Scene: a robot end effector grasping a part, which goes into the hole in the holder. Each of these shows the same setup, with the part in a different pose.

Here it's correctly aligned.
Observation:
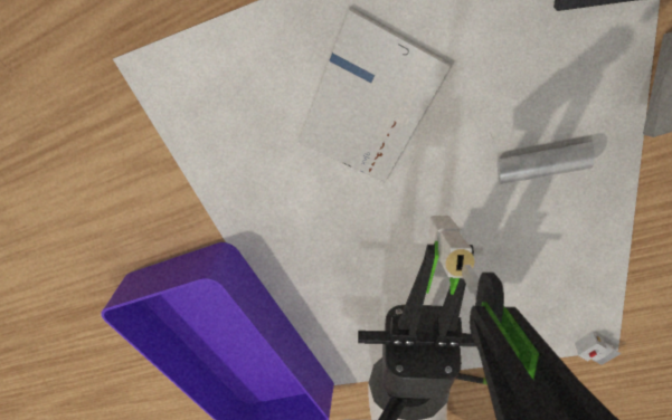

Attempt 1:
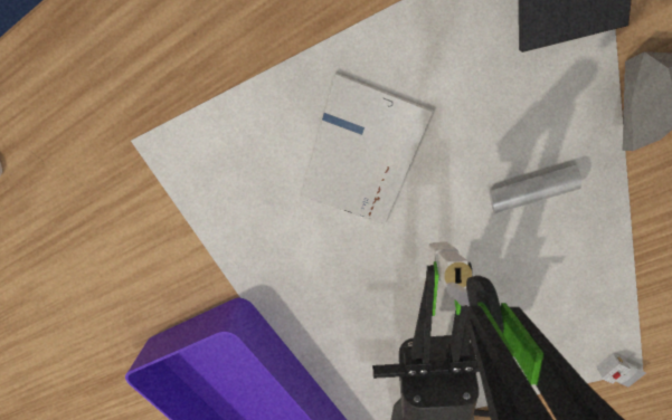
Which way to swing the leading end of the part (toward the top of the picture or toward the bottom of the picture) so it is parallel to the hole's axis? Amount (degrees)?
3 deg up

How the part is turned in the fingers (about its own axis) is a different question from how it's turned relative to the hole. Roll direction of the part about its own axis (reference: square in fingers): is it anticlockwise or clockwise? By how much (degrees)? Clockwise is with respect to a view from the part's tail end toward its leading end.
16 deg anticlockwise

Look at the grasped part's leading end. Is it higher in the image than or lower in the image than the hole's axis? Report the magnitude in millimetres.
3 mm lower

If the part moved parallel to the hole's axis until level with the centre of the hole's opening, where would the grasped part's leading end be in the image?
[443, 281]
